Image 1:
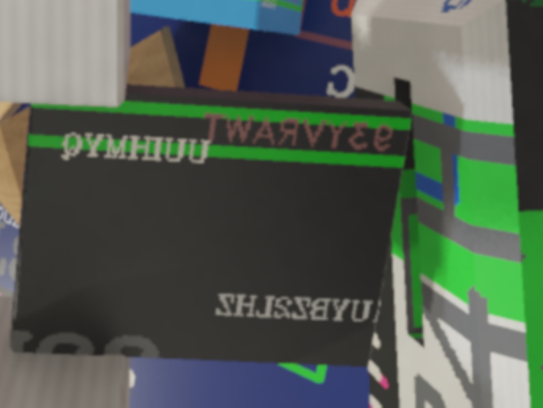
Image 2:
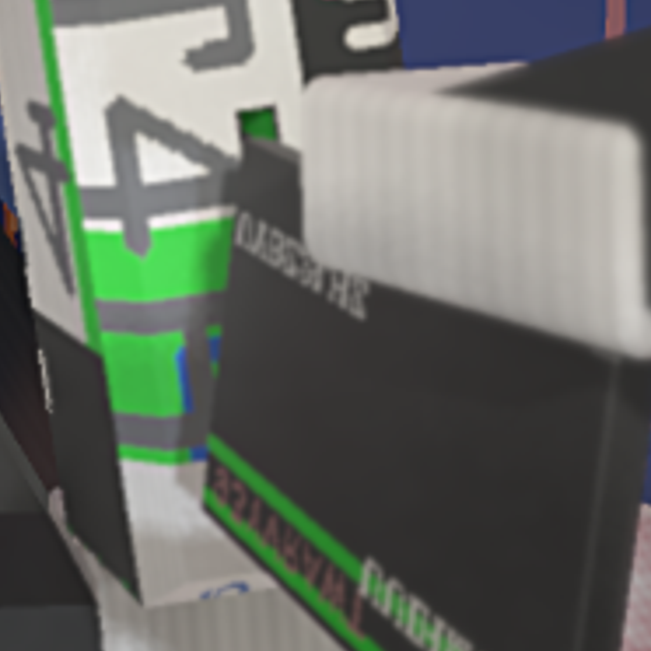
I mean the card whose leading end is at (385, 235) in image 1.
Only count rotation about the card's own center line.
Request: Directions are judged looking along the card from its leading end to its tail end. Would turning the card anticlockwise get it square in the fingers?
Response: No
